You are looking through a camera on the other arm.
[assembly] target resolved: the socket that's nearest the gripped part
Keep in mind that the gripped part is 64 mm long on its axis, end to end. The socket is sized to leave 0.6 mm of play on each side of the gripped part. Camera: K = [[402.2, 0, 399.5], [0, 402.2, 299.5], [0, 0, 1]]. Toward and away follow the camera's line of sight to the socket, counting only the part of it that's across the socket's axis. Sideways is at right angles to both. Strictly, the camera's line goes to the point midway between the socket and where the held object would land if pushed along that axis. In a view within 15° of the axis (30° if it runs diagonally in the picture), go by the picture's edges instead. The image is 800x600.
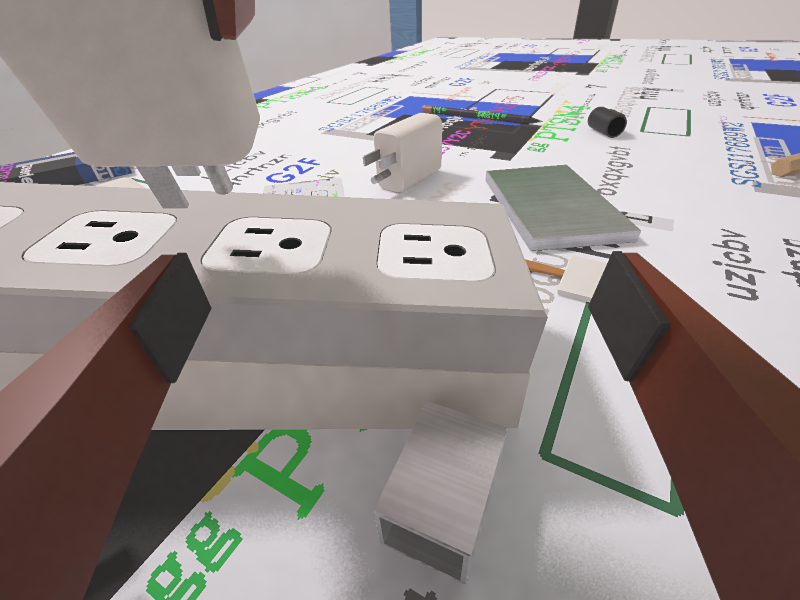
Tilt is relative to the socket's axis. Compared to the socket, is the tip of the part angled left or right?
Right.
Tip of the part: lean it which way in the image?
Left
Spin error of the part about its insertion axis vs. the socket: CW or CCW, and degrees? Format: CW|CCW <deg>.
CCW 3
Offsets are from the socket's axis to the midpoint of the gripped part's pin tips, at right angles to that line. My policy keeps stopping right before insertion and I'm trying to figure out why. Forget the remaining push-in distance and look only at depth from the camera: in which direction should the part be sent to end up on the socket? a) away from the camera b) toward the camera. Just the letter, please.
b
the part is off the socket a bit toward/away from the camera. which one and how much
away, 6.5 mm
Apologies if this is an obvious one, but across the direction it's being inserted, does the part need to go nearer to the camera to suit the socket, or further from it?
nearer
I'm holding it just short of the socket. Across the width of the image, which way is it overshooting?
To the left.
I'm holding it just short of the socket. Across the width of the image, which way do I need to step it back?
To the right.
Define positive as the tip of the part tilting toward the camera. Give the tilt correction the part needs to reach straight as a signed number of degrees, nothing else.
16
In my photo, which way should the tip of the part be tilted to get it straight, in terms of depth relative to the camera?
Toward the camera
